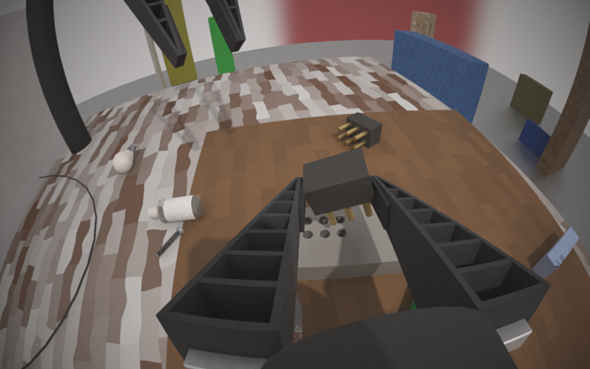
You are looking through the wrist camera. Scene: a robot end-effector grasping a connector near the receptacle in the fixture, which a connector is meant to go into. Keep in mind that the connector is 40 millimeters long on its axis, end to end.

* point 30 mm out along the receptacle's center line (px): (325, 197)
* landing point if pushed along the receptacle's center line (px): (348, 225)
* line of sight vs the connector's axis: 40 degrees
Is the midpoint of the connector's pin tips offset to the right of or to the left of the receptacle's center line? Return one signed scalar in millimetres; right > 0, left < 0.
+17.2
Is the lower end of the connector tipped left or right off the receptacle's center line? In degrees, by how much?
right, 19 degrees
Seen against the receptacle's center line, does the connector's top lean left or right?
left
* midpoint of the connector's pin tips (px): (350, 211)
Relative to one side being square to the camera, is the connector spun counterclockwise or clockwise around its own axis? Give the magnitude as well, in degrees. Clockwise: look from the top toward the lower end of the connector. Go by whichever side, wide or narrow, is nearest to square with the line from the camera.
clockwise, 10 degrees
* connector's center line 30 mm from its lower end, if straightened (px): (355, 178)
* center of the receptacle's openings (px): (324, 226)
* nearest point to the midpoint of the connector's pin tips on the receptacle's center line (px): (324, 212)
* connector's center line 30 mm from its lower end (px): (338, 181)
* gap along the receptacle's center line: 15.9 mm
